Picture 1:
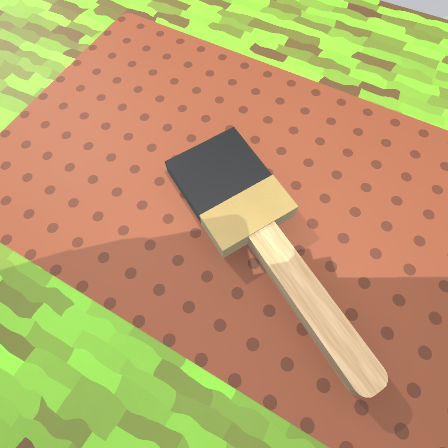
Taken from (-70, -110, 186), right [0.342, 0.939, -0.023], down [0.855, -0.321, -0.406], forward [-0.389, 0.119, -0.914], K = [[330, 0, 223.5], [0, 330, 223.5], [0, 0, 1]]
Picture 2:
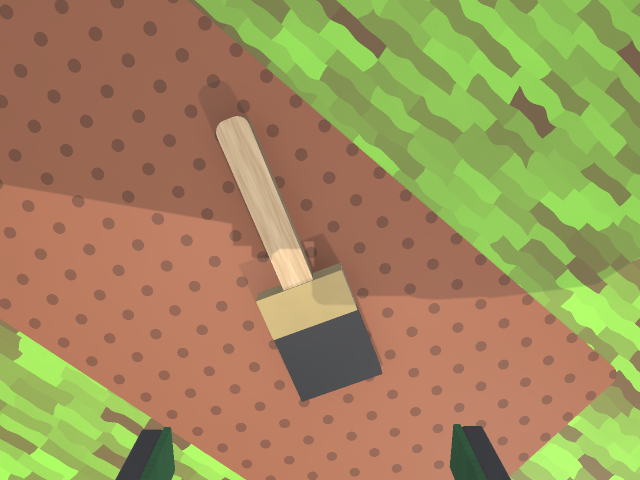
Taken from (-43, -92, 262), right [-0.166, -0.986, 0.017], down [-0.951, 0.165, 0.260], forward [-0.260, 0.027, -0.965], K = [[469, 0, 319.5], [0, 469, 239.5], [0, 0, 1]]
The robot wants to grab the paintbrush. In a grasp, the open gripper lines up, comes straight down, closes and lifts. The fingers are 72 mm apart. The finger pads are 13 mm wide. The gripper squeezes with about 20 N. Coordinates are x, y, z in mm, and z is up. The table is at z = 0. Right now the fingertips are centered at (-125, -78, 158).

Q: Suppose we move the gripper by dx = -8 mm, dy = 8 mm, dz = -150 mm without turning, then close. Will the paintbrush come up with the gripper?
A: Yes

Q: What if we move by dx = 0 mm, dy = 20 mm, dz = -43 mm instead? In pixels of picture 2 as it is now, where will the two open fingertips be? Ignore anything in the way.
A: (153, 371) and (360, 370)

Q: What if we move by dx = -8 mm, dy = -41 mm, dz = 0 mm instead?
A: (333, 450) and (607, 447)

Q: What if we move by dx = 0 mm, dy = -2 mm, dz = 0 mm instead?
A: (179, 447) and (456, 444)

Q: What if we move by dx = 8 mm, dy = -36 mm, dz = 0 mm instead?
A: (305, 401) and (588, 398)
